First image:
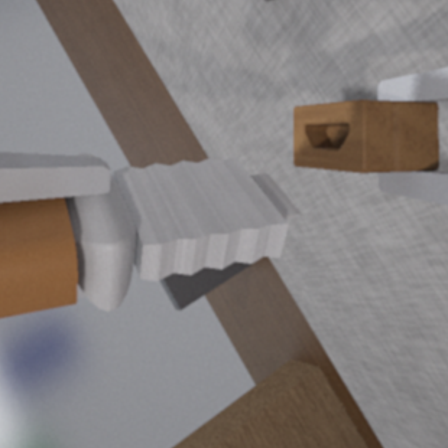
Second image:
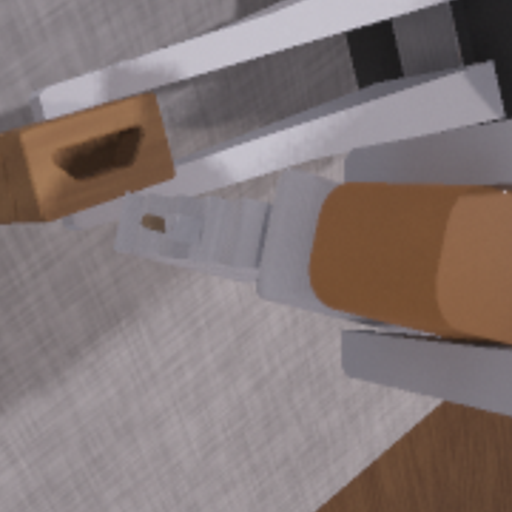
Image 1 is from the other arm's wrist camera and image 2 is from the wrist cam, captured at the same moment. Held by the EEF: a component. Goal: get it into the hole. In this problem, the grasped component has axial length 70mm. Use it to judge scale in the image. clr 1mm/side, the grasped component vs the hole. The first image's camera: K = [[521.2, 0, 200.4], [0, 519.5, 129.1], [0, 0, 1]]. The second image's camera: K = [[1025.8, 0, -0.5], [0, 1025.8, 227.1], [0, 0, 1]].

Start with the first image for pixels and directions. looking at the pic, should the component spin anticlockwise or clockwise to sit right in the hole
anticlockwise
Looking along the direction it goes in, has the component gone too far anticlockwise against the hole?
No
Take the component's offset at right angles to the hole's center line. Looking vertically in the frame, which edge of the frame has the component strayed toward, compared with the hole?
The bottom edge
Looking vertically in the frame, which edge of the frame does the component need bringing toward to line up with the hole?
The top edge
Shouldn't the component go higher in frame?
Yes
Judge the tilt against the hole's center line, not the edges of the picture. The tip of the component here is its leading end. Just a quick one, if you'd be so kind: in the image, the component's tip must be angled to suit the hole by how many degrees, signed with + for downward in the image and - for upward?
+4°
